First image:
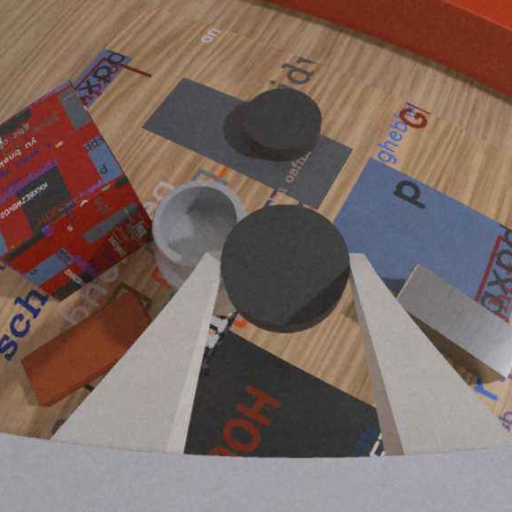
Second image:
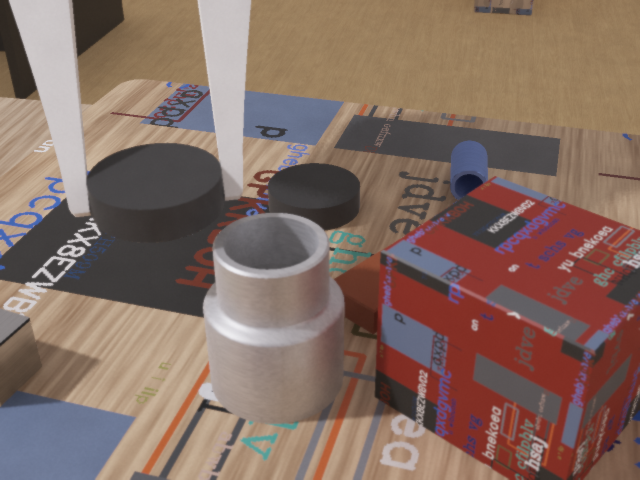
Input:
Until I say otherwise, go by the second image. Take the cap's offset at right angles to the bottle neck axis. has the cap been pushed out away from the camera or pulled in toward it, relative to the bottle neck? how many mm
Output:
pushed out away from the camera, 19.6 mm
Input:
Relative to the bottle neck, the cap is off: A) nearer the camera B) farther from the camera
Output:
B
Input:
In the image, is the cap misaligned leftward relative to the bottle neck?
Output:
Yes
